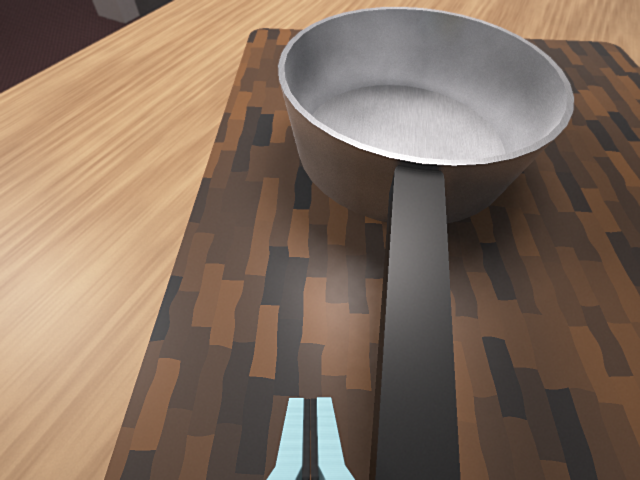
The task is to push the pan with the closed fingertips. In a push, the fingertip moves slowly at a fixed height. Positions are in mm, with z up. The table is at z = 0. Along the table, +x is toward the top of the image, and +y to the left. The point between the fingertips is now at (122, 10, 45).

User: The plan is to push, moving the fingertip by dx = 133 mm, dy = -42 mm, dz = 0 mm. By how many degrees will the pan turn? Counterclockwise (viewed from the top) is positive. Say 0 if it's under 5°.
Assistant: 0
